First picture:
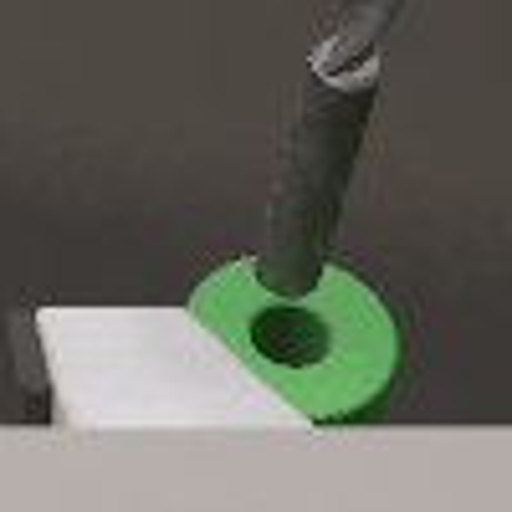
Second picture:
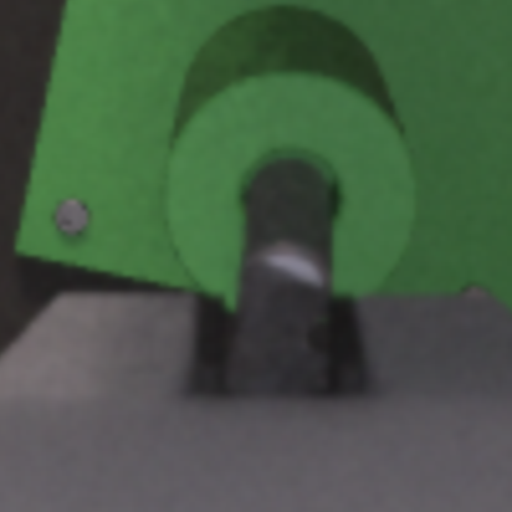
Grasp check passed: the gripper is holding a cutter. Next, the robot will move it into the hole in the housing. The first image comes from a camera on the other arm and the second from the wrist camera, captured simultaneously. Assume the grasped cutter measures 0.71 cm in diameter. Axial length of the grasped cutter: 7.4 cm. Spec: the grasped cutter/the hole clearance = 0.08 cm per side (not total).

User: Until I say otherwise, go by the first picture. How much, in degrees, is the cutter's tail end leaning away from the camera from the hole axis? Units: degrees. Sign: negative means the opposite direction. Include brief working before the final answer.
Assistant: If it were straight, the cutter would be seen about 42° from end-on
It's seen about 41° from end-on
Its tail end leans 42 - 41 = 1° nearer to the camera, so its leading end points further from the camera
Final answer: -1

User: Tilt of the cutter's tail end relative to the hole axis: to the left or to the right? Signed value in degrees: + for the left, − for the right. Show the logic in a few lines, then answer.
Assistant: Leading end at (285, 276)
30 mm back along its center line: (341, 81)
If it were straight, that would be at (329, 74)
The difference has a component of 13.7 px to the right
At about 10.39 px/mm, that's 13.7 / 10.39 = 1.3 mm
Its tail end leans asin(1.3 / 30) = 2° that way, so its leading end points to the left
Final answer: -2

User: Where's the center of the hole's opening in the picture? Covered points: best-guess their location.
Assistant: (291, 333)

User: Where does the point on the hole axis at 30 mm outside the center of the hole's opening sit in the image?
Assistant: (334, 139)

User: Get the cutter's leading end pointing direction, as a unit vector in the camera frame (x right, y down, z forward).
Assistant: [-0.08, 0.67, 0.73]

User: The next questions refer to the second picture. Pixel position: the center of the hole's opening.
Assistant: (290, 200)

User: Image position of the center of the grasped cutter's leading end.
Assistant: (289, 196)

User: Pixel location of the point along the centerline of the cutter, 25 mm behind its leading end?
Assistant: (286, 265)

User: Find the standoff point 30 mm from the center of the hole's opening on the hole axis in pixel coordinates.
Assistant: (295, 265)

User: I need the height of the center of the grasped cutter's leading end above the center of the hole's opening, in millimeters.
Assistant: 8.8

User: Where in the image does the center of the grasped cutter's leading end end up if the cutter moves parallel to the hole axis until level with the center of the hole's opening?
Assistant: (288, 179)

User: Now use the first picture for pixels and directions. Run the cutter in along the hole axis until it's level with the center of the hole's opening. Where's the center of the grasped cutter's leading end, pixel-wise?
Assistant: (273, 330)
